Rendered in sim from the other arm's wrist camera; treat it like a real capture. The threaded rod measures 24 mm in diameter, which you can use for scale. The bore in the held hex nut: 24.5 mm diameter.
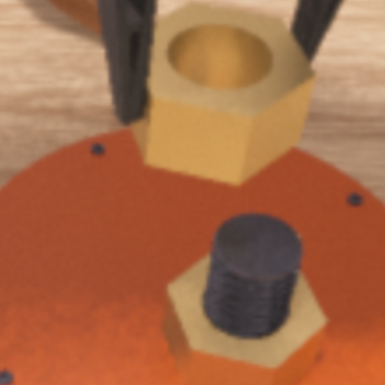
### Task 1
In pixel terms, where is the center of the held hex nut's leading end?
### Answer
[208, 123]
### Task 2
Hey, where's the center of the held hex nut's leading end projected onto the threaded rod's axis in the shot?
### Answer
[274, 166]
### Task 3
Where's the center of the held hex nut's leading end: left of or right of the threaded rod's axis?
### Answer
left
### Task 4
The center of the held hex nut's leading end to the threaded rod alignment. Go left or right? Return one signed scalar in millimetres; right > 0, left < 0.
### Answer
17.2
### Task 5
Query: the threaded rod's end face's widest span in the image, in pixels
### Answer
86 px
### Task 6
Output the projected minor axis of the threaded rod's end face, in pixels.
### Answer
61 px
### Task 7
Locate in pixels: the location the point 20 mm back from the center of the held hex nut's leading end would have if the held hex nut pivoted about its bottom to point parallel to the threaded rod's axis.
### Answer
[217, 57]
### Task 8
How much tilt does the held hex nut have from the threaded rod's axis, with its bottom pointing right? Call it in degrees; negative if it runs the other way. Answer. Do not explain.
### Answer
-1
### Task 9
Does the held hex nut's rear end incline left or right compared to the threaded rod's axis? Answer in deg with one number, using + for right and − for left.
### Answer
1
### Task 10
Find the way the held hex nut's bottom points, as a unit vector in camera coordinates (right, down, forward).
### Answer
[-0.02, 0.65, 0.76]
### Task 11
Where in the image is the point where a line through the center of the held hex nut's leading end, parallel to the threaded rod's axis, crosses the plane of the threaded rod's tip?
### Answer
[198, 200]
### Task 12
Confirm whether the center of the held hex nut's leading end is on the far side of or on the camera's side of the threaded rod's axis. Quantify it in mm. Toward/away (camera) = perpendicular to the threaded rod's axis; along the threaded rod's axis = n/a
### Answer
far side, 11.8 mm
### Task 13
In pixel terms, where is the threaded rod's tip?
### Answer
[258, 243]
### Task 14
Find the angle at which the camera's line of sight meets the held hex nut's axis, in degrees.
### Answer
50°
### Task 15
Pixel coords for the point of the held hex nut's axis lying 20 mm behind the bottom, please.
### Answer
[219, 57]
